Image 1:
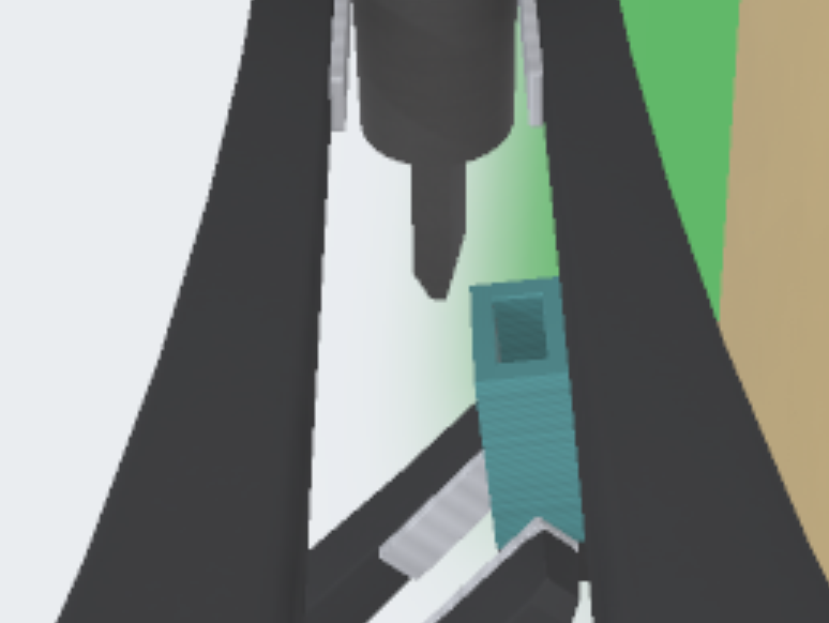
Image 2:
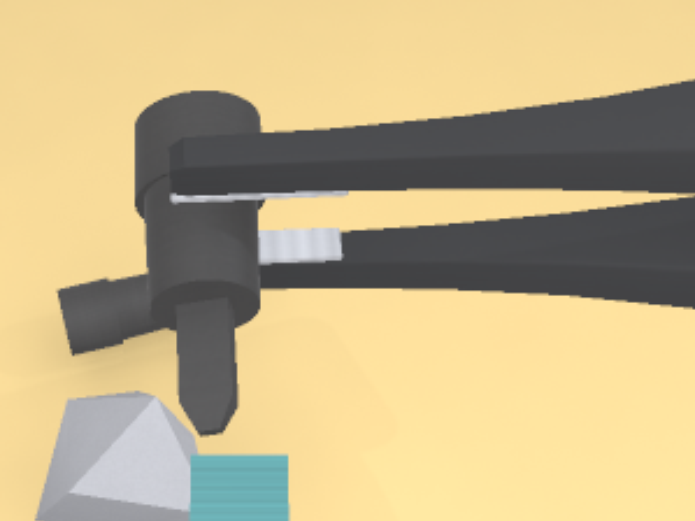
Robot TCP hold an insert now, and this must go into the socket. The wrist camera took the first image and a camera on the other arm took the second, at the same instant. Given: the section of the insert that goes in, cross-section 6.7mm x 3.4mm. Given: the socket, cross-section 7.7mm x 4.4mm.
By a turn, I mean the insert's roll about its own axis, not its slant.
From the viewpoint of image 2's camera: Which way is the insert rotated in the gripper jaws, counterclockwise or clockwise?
Counterclockwise
